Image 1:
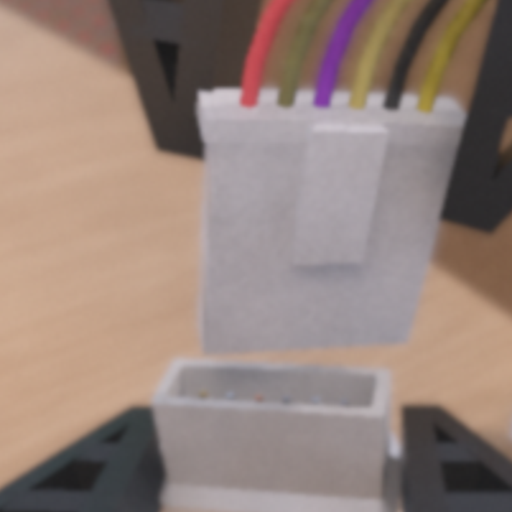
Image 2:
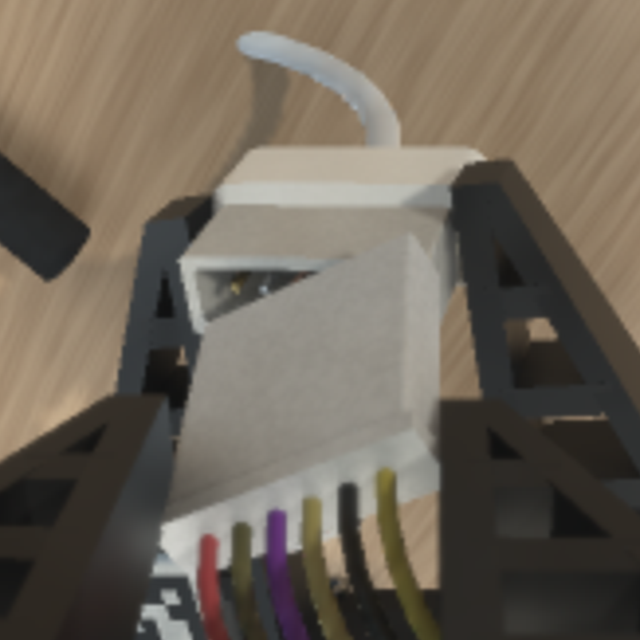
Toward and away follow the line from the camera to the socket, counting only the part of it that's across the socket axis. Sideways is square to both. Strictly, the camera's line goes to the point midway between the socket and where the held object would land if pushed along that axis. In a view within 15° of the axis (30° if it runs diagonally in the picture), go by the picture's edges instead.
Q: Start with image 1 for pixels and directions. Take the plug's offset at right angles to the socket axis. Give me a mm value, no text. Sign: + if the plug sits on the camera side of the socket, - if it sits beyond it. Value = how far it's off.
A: -1.8

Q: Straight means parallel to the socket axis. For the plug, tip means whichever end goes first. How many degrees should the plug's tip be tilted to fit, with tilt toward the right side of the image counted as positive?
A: 9.0°

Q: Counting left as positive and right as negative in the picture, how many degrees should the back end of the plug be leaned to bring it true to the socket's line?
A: 9.0°

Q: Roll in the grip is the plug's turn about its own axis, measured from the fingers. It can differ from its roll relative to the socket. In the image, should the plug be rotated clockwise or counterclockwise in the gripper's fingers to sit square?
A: clockwise

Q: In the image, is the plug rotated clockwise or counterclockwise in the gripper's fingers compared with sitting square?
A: counterclockwise

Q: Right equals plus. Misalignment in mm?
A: 3.7 mm

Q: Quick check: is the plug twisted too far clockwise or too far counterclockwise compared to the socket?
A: counterclockwise

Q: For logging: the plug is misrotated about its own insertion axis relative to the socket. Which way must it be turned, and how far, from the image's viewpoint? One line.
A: clockwise 22.5 degrees

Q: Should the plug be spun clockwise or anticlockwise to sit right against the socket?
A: clockwise

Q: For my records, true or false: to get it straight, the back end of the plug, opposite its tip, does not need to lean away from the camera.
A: False
